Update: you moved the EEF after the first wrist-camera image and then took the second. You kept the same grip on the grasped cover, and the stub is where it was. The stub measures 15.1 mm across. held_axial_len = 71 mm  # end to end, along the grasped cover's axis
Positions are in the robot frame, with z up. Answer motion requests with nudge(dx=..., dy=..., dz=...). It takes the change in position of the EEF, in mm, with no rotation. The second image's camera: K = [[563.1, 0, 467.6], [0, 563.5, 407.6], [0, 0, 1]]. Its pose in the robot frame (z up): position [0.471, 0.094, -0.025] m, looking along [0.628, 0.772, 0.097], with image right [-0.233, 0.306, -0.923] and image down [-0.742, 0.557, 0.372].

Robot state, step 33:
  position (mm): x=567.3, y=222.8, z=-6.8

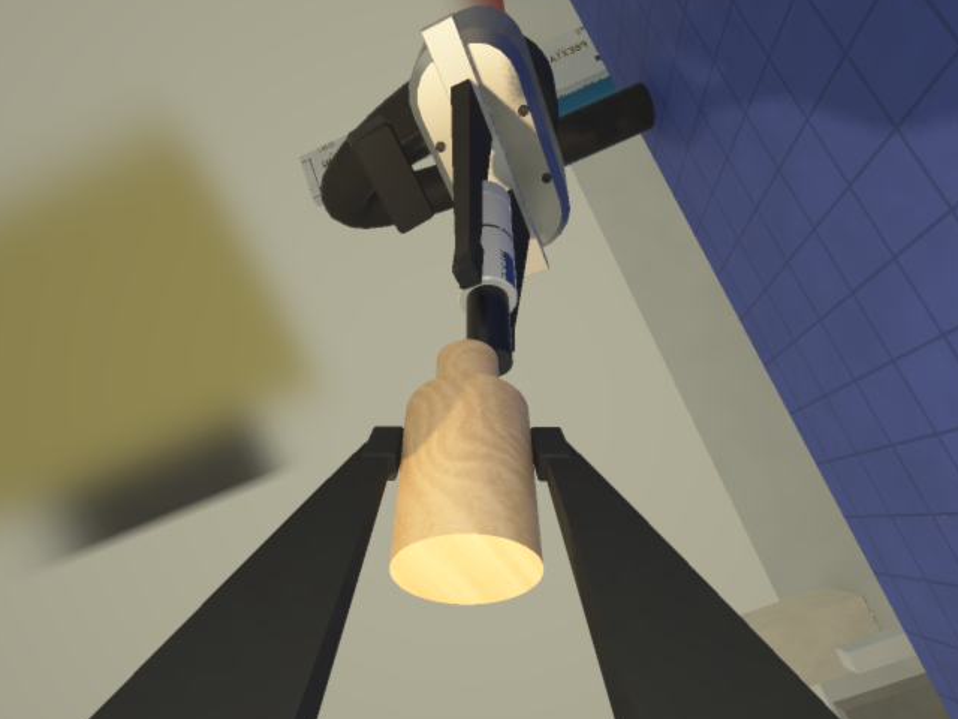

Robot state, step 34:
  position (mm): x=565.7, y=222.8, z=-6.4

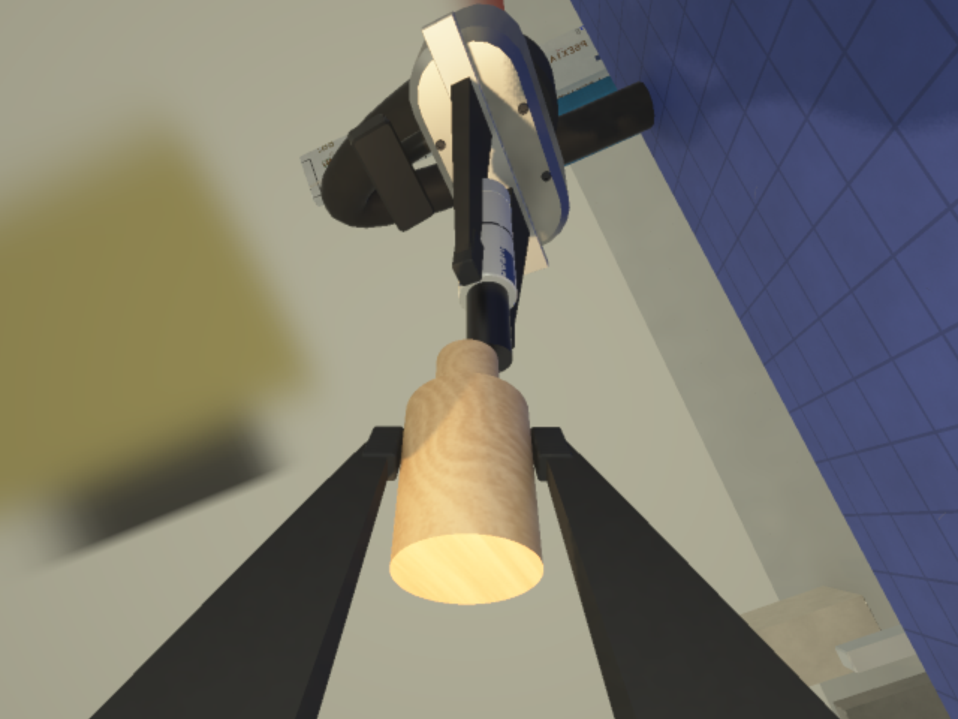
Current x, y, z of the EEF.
x=565.7, y=222.8, z=-6.4
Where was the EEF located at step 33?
x=567.3, y=222.8, z=-6.8
